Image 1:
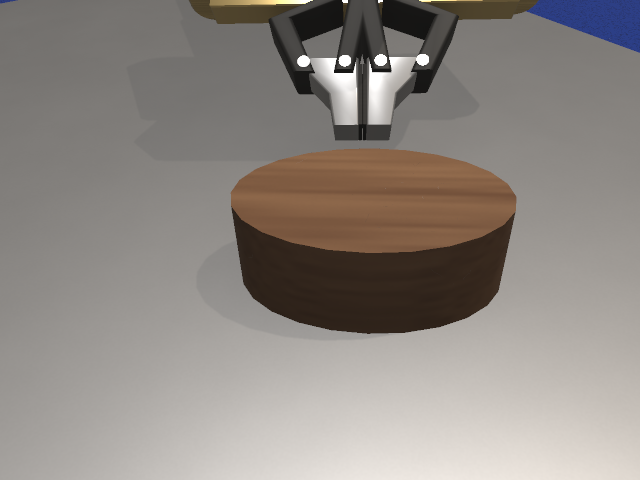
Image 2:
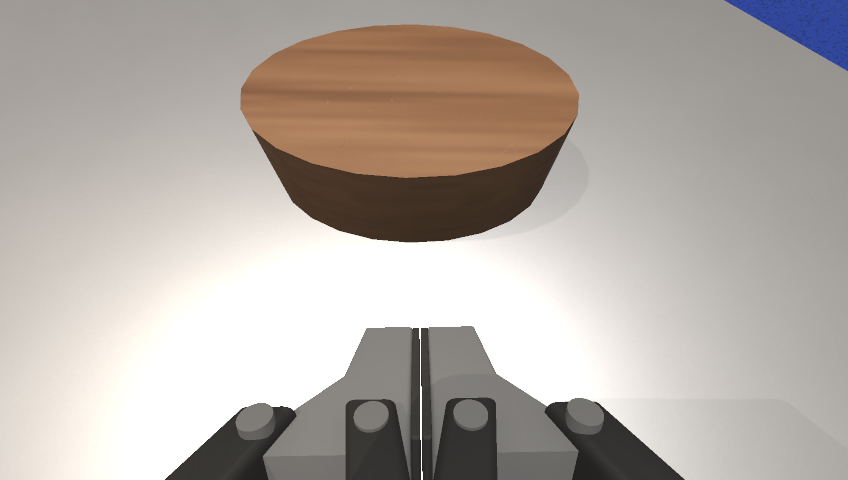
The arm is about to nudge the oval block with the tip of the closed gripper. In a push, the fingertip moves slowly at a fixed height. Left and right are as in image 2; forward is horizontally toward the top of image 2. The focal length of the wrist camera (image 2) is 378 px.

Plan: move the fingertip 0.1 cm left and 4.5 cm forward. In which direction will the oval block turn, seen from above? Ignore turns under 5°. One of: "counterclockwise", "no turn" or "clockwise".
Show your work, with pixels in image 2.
The push goes from [420, 359] to [416, 173].
In image 2, it goes mostly up.
The center of mass is at [411, 135].
The push's line passes through the center of mass.
Pushing up, through the center of mass, slides it with almost no turn.
Answer: no turn

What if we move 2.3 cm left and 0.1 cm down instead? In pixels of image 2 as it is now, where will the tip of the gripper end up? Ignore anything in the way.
[306, 360]

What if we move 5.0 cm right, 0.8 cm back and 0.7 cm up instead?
[712, 401]
